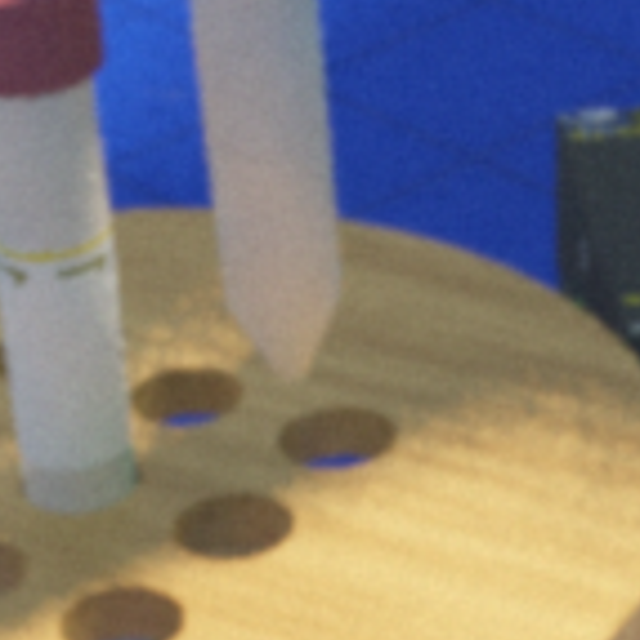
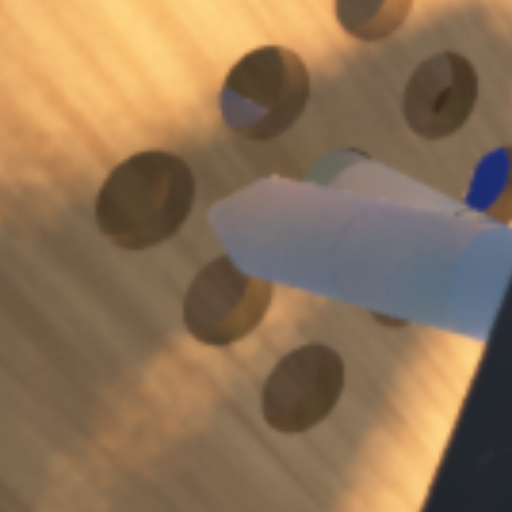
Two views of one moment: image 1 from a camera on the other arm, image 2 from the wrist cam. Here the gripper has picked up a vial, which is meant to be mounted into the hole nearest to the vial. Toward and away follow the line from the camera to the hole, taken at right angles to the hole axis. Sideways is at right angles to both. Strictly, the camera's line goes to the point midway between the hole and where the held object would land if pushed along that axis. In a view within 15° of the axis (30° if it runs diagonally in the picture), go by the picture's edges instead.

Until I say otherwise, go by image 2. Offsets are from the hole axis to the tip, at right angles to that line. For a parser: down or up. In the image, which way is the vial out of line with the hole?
up
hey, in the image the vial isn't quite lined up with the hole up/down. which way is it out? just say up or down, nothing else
up
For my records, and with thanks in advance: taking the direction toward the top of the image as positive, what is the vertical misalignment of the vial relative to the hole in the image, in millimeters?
+2.4 mm
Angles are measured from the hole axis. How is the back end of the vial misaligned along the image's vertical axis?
Tilted up
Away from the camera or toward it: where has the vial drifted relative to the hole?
Away from it
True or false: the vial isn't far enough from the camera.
False
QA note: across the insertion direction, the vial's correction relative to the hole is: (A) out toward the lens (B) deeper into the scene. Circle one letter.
A
